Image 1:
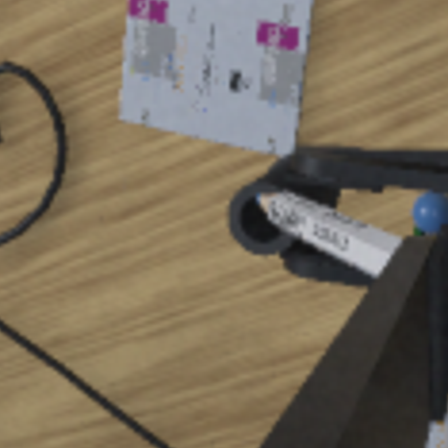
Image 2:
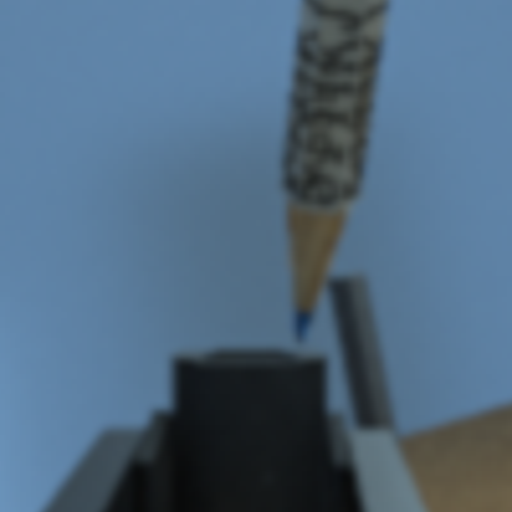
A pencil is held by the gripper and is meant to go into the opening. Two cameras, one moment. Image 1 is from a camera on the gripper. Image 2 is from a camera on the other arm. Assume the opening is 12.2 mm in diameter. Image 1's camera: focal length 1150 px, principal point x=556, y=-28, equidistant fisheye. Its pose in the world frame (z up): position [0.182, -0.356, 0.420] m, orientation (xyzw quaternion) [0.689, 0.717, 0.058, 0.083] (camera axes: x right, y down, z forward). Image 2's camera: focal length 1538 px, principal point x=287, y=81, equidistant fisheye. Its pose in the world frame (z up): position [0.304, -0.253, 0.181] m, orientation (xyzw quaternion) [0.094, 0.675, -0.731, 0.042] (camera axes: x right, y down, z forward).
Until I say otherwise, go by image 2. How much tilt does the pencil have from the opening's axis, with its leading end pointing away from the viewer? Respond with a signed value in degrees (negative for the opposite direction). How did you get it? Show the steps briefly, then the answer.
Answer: If it were straight, the pencil would be seen about 86° from end-on
It's seen about 52° from end-on
Its tail end leans 86 - 52 = 34° toward the viewer, so its leading end points away from the viewer
Answer: 34
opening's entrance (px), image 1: x=261, y=219
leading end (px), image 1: x=258, y=196
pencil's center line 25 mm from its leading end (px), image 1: x=290, y=212
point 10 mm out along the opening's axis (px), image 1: x=250, y=228
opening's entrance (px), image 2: x=249, y=354
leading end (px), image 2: x=300, y=340
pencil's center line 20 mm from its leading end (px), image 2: x=318, y=200
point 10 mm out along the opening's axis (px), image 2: x=249, y=271
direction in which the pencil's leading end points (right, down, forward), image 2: [-0.10, 0.88, 0.47]
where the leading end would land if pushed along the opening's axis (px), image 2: x=300, y=354
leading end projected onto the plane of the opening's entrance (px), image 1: x=260, y=195
